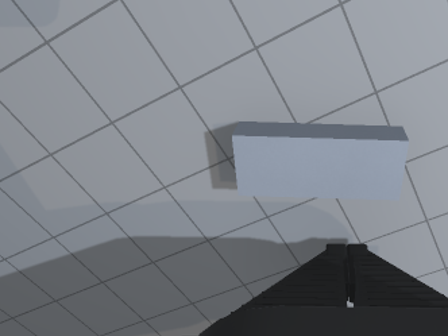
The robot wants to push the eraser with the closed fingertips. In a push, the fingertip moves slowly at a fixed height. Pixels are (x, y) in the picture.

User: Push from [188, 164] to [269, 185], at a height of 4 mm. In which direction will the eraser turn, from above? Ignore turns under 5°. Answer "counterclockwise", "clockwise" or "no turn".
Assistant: counterclockwise
